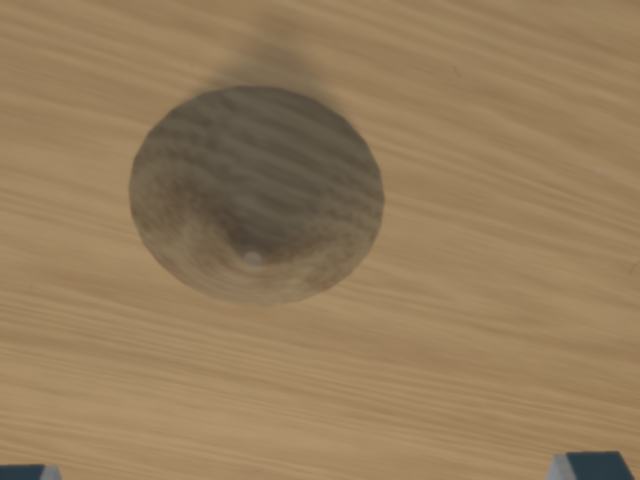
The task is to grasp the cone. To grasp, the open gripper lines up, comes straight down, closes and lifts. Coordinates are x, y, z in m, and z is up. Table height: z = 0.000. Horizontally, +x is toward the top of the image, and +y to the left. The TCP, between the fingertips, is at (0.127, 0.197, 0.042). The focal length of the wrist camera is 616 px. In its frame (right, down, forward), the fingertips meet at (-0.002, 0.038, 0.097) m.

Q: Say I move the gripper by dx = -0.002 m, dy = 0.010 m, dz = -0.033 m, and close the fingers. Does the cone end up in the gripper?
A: No
